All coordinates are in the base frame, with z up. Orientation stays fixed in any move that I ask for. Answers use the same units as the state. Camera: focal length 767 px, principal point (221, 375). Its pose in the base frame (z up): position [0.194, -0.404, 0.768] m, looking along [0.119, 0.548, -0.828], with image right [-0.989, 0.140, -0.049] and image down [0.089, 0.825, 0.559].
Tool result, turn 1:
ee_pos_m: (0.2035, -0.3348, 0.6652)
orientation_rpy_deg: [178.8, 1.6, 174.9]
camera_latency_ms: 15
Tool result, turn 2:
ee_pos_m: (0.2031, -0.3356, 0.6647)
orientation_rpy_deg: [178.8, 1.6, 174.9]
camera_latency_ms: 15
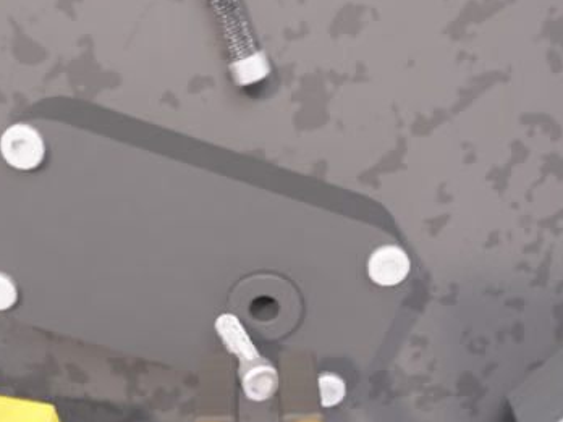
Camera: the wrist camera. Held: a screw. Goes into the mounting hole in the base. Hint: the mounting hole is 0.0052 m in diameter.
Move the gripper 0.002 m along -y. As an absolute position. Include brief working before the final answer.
Now at (0.2031, -0.3356, 0.6647)
Move by (0.0000, -0.0020, 0.0000)
x: 0.2031 + 0.0000 = 0.2031
y: -0.3356 - 0.0020 = -0.3376
z: 0.6647 + 0.0000 = 0.6647
=> (0.2031, -0.3376, 0.6647)

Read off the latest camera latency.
15 ms

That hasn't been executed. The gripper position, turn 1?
(0.2035, -0.3348, 0.6652)

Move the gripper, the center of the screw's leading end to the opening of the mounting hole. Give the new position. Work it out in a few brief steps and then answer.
Now at (0.2031, -0.3356, 0.6647)
Move by (-0.0066, -0.0006, -0.0027)
x: 0.2031 - 0.0066 = 0.1965
y: -0.3356 - 0.0006 = -0.3362
z: 0.6647 - 0.0027 = 0.6620
=> (0.1965, -0.3362, 0.6620)
